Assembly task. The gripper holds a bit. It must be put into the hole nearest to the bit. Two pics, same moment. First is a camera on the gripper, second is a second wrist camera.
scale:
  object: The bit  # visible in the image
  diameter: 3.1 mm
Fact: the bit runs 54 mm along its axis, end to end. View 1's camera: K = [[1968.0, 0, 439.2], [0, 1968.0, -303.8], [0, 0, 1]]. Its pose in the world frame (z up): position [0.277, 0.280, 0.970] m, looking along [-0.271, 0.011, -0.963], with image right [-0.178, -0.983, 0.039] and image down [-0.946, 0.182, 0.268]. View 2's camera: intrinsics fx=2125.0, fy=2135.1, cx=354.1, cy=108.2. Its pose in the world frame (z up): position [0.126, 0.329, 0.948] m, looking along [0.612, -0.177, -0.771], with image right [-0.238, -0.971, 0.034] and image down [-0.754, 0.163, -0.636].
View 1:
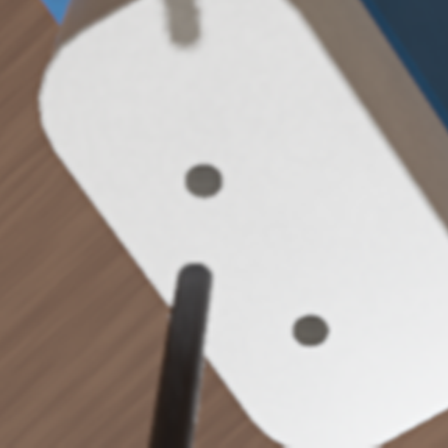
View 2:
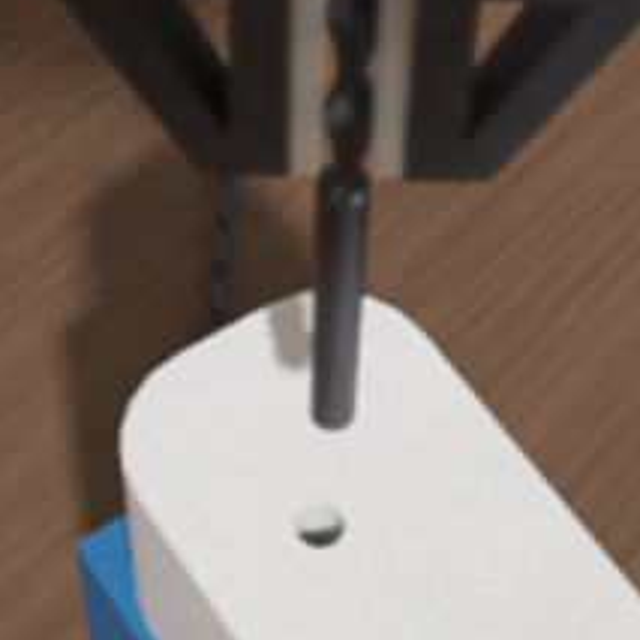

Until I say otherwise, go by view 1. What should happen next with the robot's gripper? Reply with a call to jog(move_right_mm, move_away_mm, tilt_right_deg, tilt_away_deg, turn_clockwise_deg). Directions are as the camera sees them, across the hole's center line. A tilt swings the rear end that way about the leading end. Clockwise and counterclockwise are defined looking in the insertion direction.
jog(-0.5, 0.0, 0, 0, 0)
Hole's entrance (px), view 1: (203, 181)
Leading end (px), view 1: (195, 276)
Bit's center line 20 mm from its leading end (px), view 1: (172, 434)
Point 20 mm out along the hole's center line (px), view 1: (183, 312)
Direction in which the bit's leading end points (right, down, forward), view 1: [-0.04, -0.27, 0.96]
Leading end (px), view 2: (332, 413)
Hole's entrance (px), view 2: (319, 525)
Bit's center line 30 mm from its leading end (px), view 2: (346, 114)
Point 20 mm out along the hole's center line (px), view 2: (326, 367)
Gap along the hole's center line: 15 mm
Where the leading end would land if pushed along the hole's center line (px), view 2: (326, 526)
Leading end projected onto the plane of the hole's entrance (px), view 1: (209, 182)

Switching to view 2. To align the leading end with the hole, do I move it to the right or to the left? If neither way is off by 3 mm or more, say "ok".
ok
